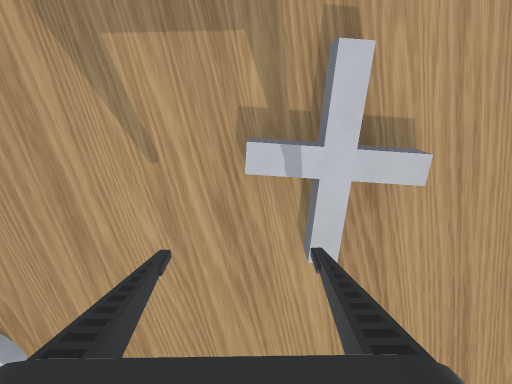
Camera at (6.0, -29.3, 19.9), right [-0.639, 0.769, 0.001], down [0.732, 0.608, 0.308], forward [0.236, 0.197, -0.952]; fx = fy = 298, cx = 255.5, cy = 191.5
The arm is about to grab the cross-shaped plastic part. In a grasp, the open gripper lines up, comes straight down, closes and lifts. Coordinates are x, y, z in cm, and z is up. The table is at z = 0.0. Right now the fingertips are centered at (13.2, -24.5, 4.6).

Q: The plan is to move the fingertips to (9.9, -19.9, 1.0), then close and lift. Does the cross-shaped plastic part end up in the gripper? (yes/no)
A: yes
